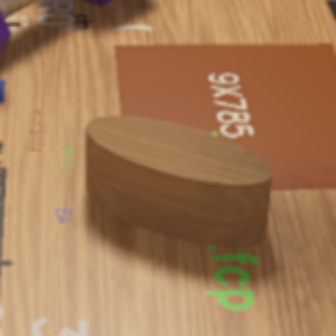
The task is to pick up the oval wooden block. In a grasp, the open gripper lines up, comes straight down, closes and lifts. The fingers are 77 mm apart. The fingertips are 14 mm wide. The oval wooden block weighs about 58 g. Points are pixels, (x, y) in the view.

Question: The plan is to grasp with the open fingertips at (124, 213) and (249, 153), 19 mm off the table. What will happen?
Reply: It's held firmly, and lifts cleanly.
